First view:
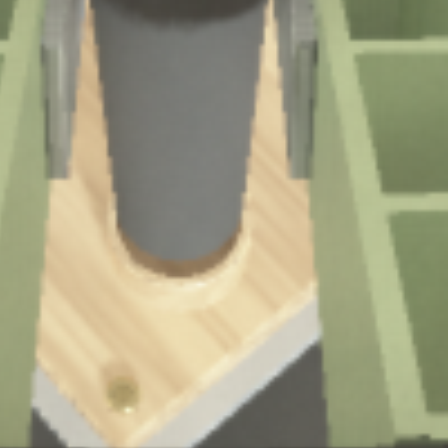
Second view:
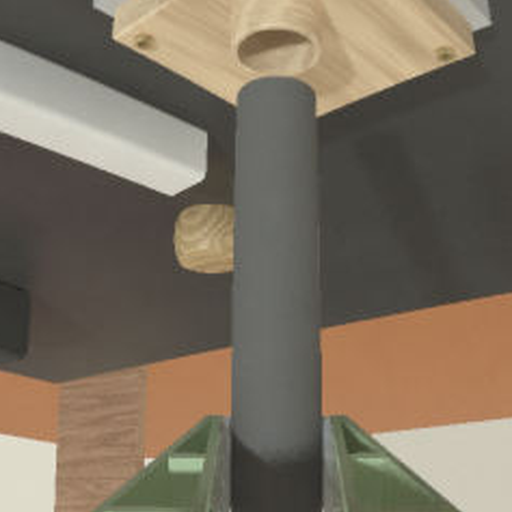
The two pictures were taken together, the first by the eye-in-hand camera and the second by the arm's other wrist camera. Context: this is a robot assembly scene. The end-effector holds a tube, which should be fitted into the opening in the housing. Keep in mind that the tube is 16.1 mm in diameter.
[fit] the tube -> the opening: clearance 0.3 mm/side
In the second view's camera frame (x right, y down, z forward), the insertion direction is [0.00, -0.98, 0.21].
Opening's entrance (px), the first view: (179, 217)
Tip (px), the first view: (179, 198)
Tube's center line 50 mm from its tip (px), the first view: (179, 48)
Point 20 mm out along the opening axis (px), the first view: (179, 171)
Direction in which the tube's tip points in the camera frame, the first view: [0.00, 0.50, 0.87]
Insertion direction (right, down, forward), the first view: [0.00, 0.50, 0.87]
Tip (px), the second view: (276, 98)
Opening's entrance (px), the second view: (276, 52)
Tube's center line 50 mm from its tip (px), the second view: (276, 329)
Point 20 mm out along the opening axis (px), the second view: (276, 130)
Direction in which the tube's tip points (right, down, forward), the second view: [0.00, -0.98, 0.21]
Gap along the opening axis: 13 mm
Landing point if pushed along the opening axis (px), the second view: (276, 48)
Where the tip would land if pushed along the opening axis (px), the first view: (179, 227)
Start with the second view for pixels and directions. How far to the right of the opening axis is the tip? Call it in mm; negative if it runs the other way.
0
